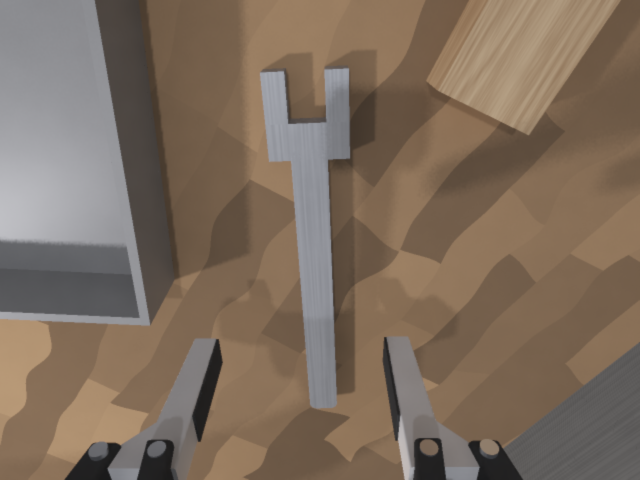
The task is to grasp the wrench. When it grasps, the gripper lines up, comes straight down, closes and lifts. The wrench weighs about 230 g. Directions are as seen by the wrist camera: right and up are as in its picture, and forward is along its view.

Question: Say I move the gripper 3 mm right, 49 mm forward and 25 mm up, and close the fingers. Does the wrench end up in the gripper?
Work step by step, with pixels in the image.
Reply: Open fingertips: (250, 269) and (373, 268)
Their height above the table: 15 mm
Way in: clear.
Between the pads: nothing. They close 6 mm short of it.
Answer: No

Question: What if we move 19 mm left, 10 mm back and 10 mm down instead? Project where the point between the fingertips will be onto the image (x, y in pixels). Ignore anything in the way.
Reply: (242, 386)

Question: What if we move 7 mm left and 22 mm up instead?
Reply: (280, 288)

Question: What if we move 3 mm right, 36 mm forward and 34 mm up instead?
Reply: (313, 250)

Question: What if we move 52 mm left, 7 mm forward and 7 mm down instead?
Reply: (162, 365)
